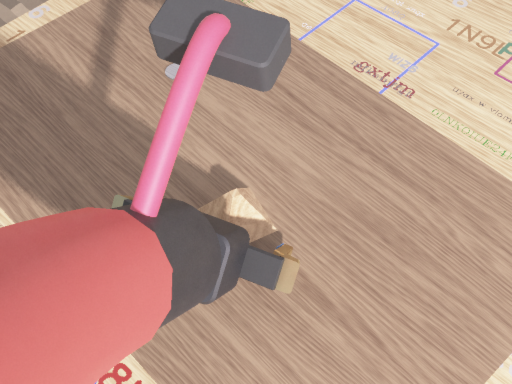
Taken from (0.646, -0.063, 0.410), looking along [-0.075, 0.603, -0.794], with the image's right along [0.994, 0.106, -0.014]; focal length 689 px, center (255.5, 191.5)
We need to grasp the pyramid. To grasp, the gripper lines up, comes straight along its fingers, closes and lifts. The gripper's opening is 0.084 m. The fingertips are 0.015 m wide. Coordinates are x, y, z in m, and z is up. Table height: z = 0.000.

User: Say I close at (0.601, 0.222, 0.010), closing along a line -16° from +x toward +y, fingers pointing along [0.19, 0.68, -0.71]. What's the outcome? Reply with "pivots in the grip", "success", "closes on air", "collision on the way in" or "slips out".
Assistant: slips out

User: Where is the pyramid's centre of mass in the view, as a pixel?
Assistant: (235, 212)
